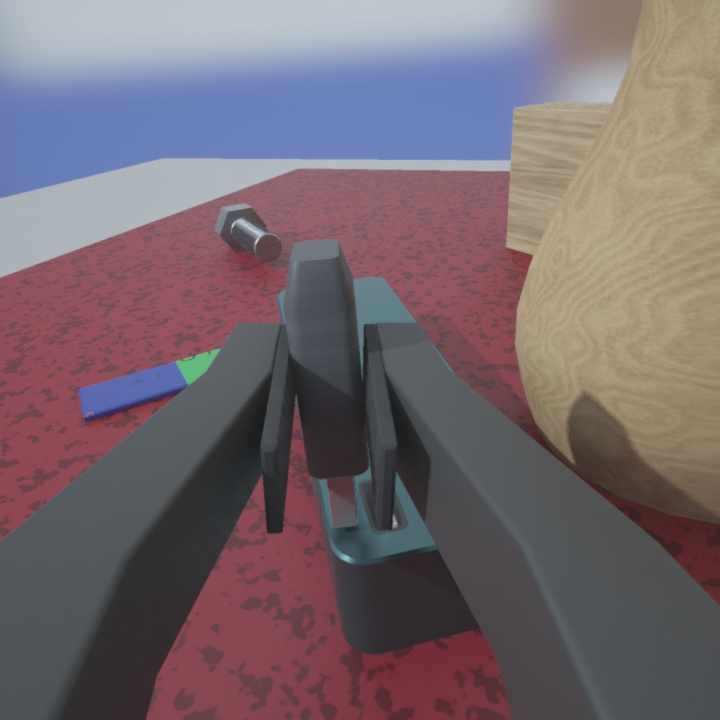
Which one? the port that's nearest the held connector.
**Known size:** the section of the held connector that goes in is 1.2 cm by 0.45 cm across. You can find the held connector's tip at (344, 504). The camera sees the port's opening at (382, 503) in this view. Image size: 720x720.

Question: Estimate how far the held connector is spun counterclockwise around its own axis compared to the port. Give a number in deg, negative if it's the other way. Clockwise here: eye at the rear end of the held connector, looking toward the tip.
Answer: -9

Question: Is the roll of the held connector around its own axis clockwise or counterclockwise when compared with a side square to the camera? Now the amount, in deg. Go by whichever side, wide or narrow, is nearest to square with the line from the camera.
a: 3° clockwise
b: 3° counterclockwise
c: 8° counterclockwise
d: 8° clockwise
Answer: a

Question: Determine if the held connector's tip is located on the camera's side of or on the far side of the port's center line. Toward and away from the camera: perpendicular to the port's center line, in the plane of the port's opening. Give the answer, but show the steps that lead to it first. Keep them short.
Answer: Tip at (344, 504), port at (382, 503)
Gap along the axis ≈ 1.6 mm
Pushed straight in, it lands at (345, 510)
Its miss has a component of 3.0 px towards the camera
Scale that way ≈ 3.86 px/mm
Offset = 3.0 / 3.86 = 0.8 mm
So: camera's side

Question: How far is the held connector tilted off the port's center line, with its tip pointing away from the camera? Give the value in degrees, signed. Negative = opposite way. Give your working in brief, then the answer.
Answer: If it were straight, the held connector would be seen about 47° from end-on
It's seen about 48° from end-on
Its rear end leans 48 - 47 = 1° away from the camera, so its tip points towards the camera
So: -1

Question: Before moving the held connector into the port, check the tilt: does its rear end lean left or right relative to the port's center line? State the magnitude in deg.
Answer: 0°

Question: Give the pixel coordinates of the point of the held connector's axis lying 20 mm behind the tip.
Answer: (333, 412)

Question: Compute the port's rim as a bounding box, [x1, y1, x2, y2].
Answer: [361, 479, 404, 531]

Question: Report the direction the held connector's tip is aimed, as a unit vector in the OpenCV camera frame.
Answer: [0.07, 0.89, 0.45]

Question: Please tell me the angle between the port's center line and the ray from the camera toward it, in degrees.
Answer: 47
